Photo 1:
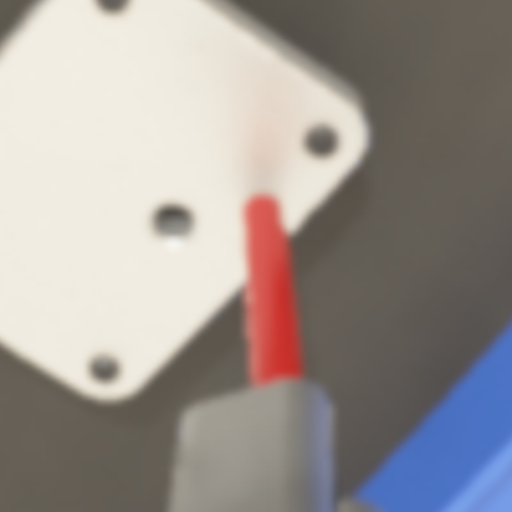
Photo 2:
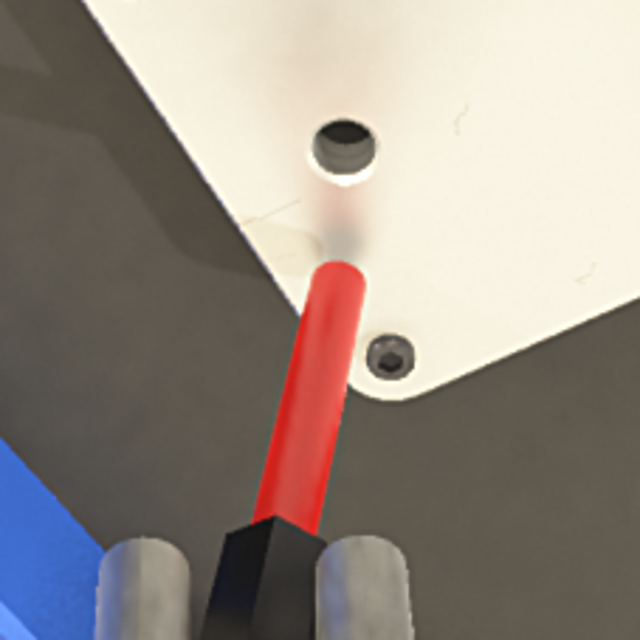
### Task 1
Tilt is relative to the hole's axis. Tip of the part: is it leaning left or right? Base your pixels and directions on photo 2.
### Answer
Right.
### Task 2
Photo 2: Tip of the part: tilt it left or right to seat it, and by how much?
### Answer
Left by 5°
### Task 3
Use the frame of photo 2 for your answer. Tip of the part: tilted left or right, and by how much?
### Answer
Right by 5°
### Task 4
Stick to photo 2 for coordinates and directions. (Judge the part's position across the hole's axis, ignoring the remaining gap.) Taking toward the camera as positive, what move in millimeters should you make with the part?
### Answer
12 mm
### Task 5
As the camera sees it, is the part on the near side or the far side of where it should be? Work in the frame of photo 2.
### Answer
the far side
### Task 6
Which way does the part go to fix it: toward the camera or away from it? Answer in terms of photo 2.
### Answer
Toward the camera, 12 mm.
